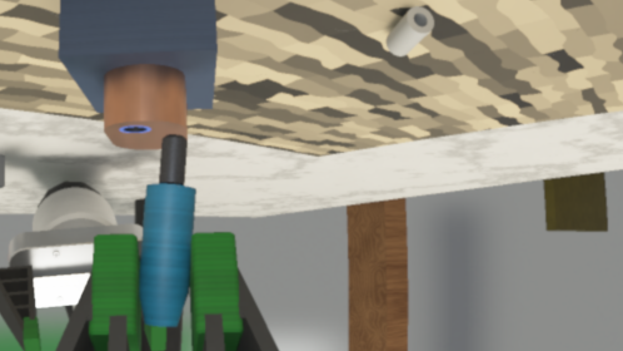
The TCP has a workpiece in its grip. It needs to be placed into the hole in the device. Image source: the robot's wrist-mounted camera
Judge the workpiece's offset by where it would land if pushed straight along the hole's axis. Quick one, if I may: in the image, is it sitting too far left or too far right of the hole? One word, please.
right
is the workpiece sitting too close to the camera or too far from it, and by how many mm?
too close to the camera, 20 mm
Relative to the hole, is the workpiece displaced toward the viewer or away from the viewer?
Toward the viewer
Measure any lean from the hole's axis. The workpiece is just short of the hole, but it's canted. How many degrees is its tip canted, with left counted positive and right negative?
-5.4°
